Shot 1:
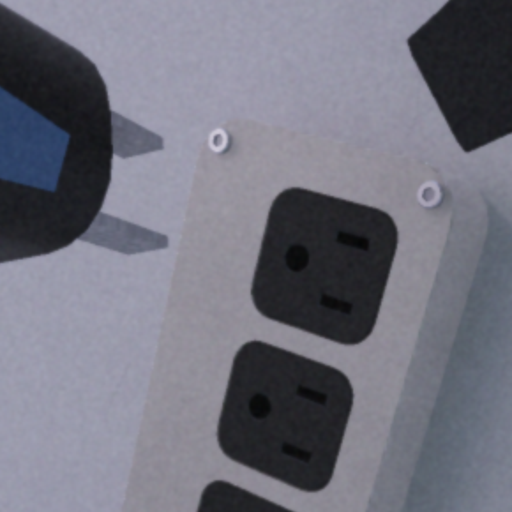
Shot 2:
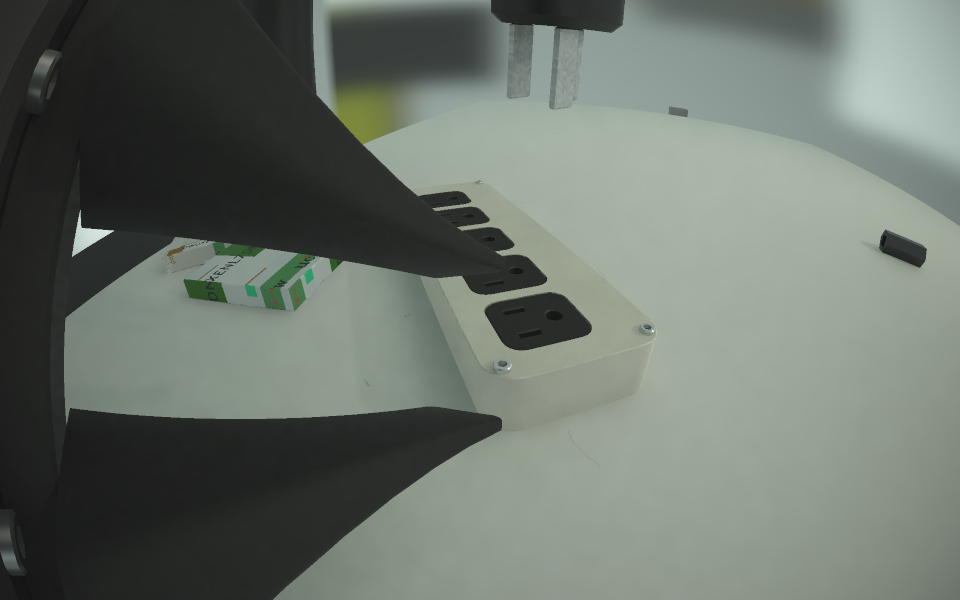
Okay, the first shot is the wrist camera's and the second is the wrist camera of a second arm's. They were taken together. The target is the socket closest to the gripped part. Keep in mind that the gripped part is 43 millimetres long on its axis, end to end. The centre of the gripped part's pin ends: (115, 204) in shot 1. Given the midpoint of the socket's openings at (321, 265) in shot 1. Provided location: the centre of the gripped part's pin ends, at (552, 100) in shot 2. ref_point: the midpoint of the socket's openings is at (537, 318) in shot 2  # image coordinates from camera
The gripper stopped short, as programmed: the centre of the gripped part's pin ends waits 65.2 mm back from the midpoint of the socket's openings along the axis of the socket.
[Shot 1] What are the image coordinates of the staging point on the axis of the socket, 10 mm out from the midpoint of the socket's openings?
(296, 263)

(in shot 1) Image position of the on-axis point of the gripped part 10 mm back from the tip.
(64, 184)

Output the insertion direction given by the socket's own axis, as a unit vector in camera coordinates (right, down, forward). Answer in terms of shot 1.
[0.48, -0.12, 0.87]

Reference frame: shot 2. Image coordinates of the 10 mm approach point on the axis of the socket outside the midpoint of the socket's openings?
(539, 290)

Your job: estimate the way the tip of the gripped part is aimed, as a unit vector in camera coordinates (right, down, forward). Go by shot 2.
[-0.02, 0.77, 0.63]

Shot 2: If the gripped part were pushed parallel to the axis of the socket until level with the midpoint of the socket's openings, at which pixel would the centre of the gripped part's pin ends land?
(540, 329)

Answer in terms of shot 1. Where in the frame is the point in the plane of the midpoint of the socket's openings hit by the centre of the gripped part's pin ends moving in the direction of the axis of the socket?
(334, 240)

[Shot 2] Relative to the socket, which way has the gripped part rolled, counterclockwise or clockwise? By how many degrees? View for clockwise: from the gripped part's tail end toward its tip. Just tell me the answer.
24° counterclockwise

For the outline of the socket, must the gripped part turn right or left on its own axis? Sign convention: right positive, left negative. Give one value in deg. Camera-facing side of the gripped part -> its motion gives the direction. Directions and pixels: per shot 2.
-24

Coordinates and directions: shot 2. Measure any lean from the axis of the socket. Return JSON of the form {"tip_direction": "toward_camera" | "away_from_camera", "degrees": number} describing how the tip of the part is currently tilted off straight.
{"tip_direction": "away_from_camera", "degrees": 7}

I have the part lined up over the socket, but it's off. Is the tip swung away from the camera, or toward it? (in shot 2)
Away from the camera.

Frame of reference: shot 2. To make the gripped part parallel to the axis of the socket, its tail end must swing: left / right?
Left

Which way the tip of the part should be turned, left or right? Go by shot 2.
It should be turned to the right.

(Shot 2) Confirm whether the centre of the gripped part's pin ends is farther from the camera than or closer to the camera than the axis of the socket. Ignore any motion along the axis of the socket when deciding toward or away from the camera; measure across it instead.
Closer

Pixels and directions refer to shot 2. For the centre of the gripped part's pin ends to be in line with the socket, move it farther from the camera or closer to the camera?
Farther

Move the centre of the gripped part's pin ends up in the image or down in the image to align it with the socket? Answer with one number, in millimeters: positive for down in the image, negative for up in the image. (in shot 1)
+5

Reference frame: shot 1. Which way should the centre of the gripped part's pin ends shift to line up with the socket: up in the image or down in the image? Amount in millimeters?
5 mm down
